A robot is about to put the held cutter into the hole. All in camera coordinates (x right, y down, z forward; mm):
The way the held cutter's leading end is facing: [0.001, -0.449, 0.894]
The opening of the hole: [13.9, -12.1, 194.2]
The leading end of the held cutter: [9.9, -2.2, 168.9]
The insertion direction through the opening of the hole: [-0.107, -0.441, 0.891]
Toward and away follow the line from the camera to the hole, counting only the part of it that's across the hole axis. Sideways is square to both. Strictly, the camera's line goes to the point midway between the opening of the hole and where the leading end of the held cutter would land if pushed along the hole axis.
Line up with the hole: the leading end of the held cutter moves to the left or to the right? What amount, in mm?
5.6 mm right
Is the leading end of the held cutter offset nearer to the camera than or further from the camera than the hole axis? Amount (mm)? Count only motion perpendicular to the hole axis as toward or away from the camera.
4.8 mm nearer
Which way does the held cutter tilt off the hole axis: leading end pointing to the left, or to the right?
right
